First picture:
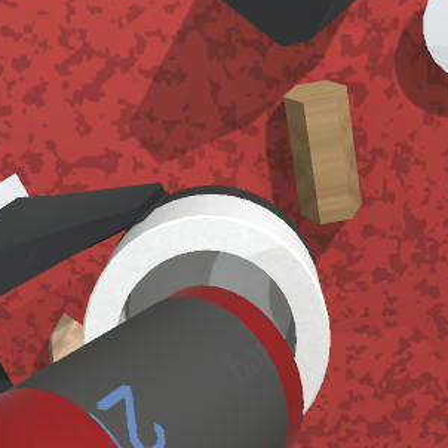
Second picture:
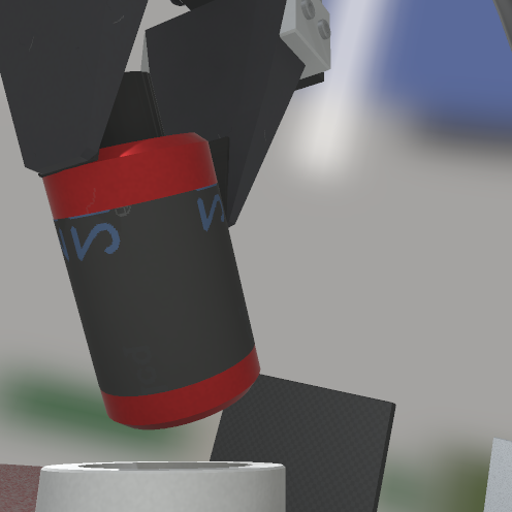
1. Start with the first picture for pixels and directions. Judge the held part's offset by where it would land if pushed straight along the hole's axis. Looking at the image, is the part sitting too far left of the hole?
No
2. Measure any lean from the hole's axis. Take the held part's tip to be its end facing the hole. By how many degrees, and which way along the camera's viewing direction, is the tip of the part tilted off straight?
6° toward the camera
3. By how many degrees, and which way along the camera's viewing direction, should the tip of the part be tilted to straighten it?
6° away from the camera
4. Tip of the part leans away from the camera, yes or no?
No
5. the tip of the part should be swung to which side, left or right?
left
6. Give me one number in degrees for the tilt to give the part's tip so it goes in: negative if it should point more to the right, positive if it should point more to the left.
+30°
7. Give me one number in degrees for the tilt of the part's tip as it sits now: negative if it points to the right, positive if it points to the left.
-30°
